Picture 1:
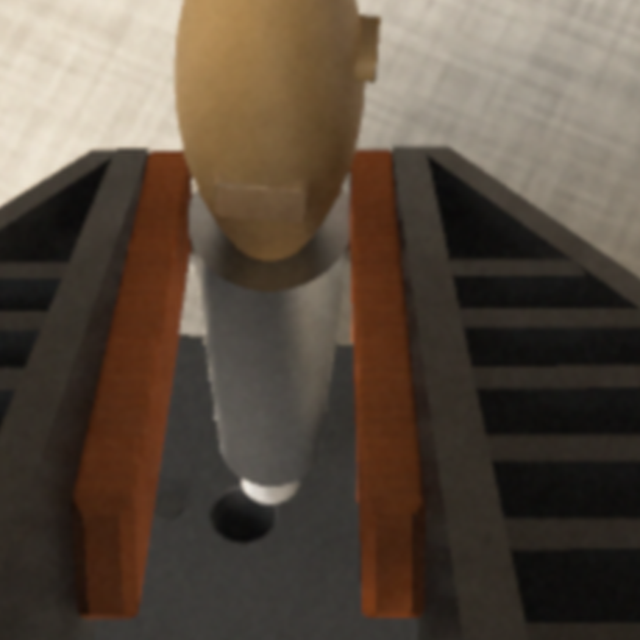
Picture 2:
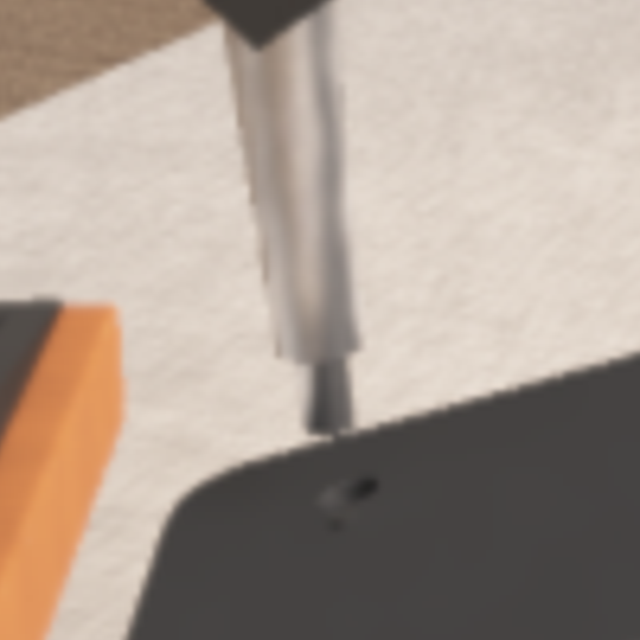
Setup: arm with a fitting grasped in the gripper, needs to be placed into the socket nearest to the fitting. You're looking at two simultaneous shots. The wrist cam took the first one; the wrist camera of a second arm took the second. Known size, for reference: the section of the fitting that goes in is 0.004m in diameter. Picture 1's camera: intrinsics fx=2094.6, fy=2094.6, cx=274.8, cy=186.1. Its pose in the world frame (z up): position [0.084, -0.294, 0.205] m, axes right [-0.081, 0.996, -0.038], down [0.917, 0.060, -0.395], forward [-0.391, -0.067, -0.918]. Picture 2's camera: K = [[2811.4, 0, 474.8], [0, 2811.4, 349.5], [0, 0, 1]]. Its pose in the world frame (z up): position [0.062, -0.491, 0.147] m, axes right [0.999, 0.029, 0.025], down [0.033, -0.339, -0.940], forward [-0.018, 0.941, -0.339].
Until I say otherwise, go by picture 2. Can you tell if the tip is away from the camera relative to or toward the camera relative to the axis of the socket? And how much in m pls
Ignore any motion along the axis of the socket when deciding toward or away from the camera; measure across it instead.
Away, 0.0019 m

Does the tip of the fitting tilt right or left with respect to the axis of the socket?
Left

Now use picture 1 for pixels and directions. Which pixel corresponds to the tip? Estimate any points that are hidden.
(270, 475)

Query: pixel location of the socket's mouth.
(243, 513)

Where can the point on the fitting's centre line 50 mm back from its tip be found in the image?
(269, 45)

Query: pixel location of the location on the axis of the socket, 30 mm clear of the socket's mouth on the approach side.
(232, 219)

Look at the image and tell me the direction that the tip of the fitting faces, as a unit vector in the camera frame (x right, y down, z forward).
[0.00, 0.50, 0.86]

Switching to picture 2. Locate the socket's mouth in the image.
(348, 492)

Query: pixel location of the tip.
(329, 427)

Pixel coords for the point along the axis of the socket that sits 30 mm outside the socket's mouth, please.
(213, 105)

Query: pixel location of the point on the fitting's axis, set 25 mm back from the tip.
(288, 89)

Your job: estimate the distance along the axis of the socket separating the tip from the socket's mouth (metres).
0.0046 m

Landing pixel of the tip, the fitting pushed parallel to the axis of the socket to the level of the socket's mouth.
(348, 483)

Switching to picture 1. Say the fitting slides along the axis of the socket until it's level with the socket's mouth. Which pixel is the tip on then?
(271, 514)

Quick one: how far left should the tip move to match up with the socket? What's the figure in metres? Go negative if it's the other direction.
0.0019
